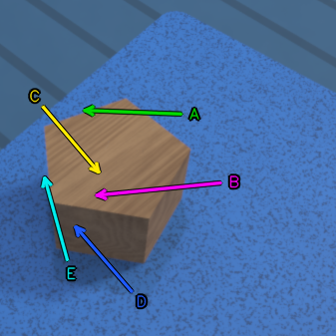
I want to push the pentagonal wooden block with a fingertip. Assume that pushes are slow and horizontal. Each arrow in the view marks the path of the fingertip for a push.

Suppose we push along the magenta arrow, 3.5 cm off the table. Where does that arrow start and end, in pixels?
From (220, 182) to (97, 195)

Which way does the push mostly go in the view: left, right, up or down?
left

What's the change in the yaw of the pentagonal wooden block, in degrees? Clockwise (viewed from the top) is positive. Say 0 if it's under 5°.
35
